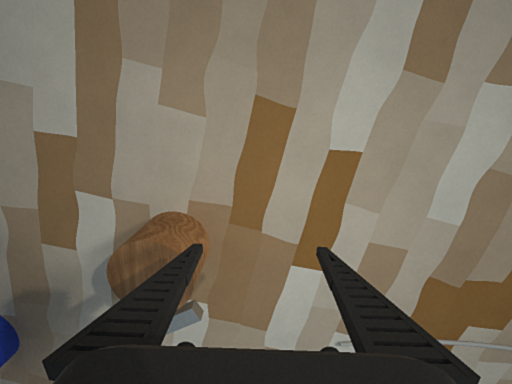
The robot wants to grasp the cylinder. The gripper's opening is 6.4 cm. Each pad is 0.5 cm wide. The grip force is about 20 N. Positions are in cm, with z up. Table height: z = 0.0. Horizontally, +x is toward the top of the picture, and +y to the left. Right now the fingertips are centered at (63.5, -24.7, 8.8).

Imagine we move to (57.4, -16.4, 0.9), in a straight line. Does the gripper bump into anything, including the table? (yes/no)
yes

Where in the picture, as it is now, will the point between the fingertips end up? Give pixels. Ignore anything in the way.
(176, 257)
